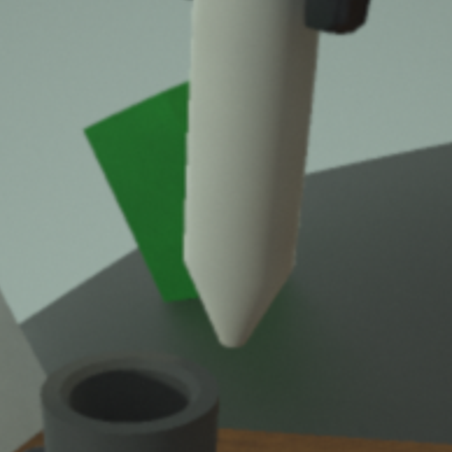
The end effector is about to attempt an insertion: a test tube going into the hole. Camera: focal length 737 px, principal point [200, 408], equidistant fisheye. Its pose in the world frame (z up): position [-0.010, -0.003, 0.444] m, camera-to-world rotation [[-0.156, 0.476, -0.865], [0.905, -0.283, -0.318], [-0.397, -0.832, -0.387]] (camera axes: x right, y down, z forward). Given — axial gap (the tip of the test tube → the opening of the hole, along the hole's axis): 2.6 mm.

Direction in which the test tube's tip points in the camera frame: [-0.04, 0.77, 0.64]
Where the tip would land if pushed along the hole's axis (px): [231, 357]
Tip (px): [232, 340]
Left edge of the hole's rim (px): [68, 387]
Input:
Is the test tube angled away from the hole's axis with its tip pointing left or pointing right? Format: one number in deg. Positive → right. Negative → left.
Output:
-1
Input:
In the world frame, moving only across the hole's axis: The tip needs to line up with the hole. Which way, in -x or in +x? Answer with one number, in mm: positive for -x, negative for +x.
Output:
-11
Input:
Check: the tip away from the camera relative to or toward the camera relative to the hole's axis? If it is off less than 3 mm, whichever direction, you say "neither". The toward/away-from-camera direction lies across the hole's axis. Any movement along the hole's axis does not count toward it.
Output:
Away
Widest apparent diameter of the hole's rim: 123 px
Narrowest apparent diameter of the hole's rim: 57 px
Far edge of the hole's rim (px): [133, 361]
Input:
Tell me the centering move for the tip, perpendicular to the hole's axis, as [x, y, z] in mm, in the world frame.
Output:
[11.5, -10.5, 4.9]
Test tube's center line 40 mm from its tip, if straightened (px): [244, 37]
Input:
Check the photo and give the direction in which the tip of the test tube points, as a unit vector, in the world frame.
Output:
[-0.18, -0.46, -0.87]
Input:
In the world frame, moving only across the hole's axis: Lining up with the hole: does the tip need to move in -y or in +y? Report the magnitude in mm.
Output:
-y, 11 mm
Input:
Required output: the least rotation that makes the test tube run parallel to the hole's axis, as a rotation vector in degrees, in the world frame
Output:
[3, -9, 4]
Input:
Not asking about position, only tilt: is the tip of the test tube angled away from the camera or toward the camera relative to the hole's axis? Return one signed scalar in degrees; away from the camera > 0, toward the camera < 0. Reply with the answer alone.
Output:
11
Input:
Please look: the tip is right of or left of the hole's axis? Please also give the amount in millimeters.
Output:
Right, 13 mm
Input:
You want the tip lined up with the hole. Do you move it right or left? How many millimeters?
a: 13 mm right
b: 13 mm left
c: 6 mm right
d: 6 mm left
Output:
b
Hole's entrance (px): [129, 387]
